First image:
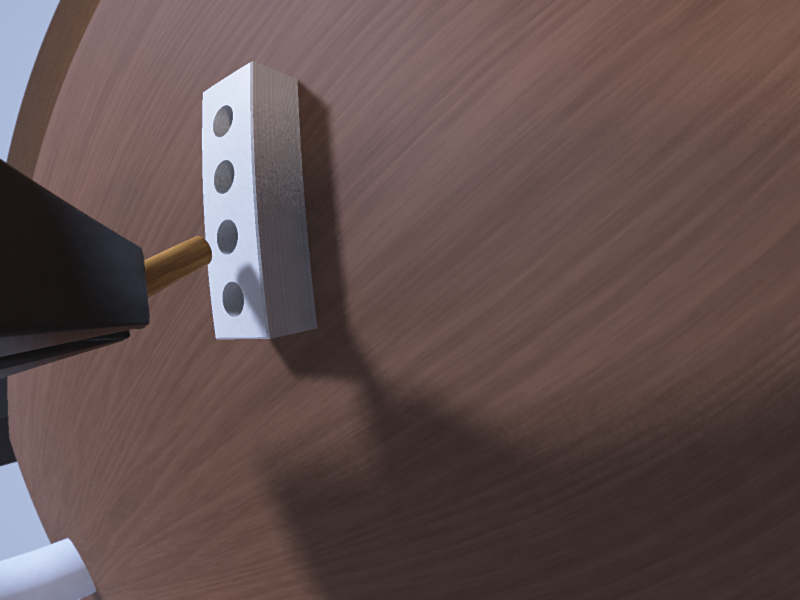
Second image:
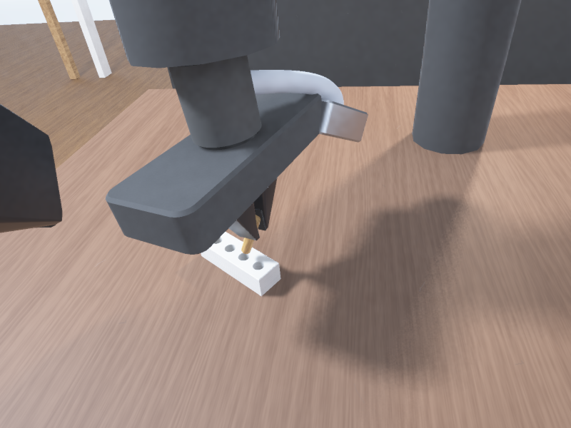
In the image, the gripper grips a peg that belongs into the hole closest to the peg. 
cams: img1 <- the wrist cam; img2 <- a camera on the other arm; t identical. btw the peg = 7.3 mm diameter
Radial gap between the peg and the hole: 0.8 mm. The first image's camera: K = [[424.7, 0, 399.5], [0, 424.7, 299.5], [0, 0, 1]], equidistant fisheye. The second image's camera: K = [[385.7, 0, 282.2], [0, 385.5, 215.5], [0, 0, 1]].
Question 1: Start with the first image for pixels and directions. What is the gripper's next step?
Tilt the peg's rear end 18° toward the top of the picture and 9° further from the camera, pivoting on its leading end. Move the peg 3.4 mm toward the top of the picture and 1.0 mm further from the camera. Then push it straight in.
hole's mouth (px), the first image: (227, 237)
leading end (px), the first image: (201, 250)
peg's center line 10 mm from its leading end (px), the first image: (170, 266)
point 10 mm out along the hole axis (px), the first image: (194, 236)
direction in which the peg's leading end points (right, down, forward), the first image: [0.34, -0.41, 0.85]
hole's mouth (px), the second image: (243, 256)
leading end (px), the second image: (245, 250)
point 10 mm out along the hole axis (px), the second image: (242, 247)
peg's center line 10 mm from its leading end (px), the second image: (248, 241)
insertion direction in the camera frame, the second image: [0.07, 0.78, 0.62]
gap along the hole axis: 8.6 mm
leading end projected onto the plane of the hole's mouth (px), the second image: (247, 258)
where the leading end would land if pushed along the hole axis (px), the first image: (229, 250)
